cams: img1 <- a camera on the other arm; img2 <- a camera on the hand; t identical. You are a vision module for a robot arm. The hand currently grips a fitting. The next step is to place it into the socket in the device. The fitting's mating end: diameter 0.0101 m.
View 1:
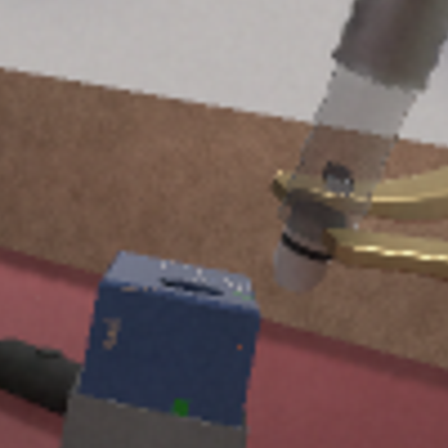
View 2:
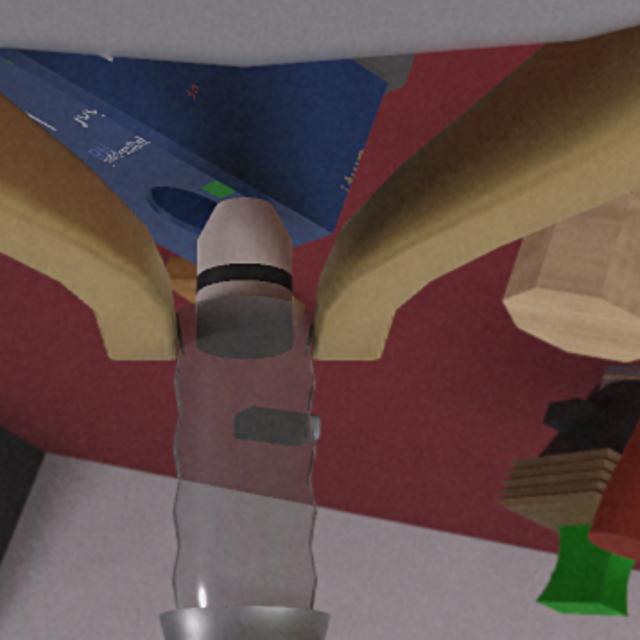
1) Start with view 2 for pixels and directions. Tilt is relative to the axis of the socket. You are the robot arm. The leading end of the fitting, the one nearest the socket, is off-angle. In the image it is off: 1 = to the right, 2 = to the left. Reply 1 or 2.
2
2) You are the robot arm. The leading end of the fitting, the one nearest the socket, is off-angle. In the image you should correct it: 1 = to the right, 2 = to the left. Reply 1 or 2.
1
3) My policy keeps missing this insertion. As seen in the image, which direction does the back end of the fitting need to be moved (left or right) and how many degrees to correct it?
Left, 20 degrees
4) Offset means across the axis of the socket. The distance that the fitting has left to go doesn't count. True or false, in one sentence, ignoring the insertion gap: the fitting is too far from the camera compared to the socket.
False, it is not too far from the camera.
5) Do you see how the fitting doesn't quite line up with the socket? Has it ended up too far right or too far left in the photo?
It's ended up too far right.
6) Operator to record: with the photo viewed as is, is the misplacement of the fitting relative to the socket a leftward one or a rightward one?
Rightward
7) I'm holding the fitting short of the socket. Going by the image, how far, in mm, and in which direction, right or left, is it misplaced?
5.0 mm, right
